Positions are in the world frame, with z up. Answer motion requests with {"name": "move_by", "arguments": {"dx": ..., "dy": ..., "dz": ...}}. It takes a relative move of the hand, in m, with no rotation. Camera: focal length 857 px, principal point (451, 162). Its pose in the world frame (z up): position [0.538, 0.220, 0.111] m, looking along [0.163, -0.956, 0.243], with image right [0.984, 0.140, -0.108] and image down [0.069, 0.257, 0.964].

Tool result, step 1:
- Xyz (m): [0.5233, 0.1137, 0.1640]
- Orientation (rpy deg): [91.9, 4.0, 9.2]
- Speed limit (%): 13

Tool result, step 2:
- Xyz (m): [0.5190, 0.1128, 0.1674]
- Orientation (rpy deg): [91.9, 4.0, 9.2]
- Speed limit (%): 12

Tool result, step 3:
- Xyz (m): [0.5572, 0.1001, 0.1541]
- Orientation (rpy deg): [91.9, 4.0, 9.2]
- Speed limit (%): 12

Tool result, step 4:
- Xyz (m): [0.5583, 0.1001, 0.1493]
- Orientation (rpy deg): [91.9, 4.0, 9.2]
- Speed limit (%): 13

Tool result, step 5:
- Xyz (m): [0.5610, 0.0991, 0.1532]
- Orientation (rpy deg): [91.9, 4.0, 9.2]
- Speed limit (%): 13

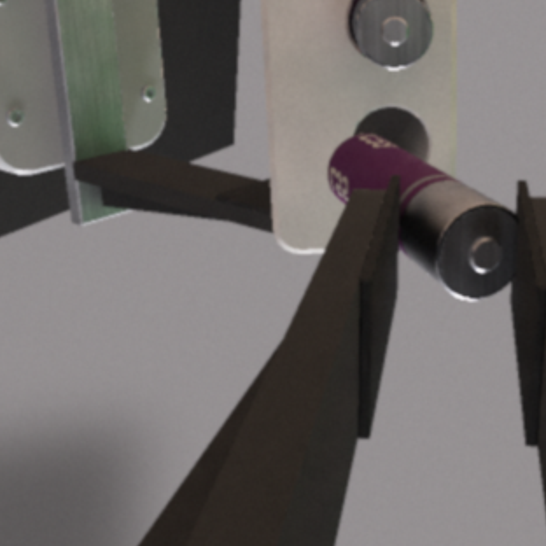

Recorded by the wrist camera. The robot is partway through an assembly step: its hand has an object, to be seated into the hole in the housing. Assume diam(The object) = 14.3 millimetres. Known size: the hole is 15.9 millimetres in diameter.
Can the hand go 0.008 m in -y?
{"name": "move_by", "arguments": {"dx": 0.0000, "dy": -0.0080, "dz": 0.0000}}
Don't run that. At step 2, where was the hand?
[0.5190, 0.1128, 0.1674]
